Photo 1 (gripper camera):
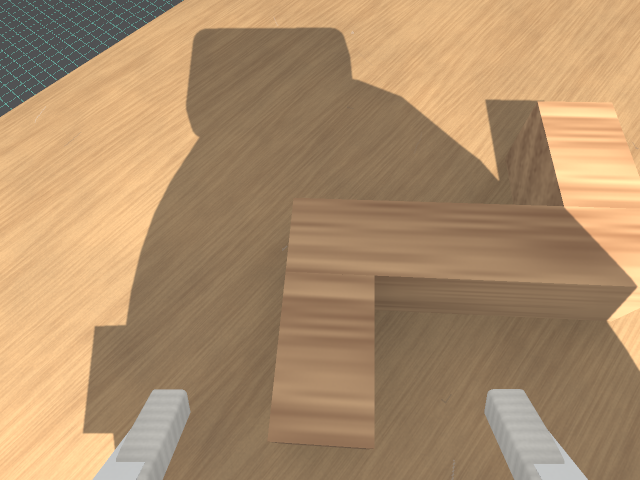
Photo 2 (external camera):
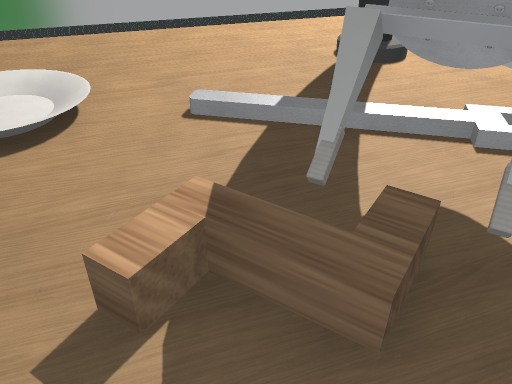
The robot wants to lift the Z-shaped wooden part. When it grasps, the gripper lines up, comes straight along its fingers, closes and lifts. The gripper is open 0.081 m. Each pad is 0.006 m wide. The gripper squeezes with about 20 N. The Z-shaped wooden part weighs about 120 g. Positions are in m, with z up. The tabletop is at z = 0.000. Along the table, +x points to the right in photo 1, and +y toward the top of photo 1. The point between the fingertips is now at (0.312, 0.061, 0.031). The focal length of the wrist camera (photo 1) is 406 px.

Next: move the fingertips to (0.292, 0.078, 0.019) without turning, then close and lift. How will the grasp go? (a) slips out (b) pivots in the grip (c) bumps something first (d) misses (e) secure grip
e

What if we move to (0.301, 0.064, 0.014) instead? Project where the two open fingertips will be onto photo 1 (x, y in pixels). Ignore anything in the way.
(174, 395) and (429, 395)

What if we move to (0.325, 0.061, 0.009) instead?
(251, 408) and (503, 409)

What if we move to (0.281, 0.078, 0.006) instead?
(131, 356) and (361, 355)

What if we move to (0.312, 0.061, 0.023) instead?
(198, 404) and (475, 404)

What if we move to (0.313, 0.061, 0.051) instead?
(168, 391) and (520, 391)

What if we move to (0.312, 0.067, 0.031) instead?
(192, 377) and (481, 377)
